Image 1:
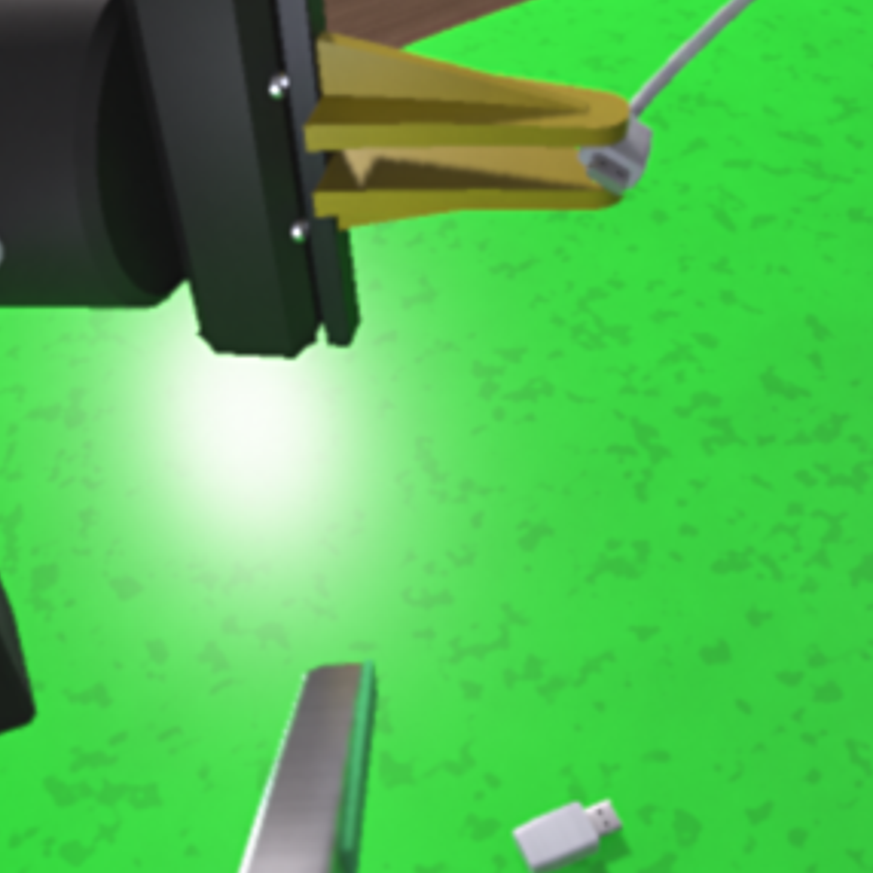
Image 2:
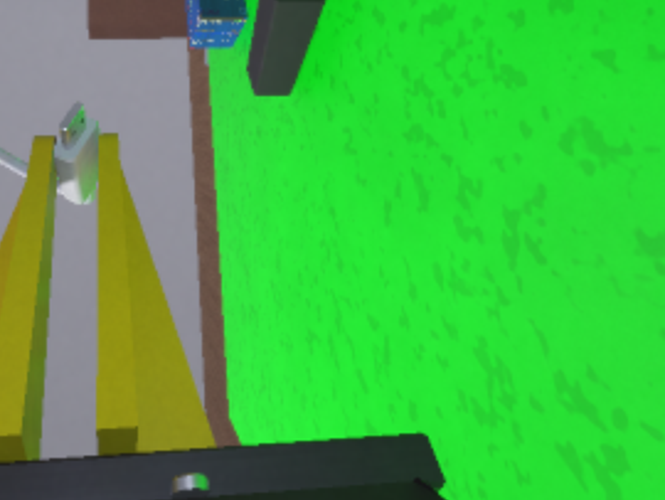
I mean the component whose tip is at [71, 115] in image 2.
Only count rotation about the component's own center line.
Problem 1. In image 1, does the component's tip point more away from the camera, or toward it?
Toward
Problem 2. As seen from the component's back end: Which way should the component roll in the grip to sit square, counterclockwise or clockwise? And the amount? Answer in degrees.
Clockwise, 29°
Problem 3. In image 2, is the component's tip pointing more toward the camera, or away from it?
Toward
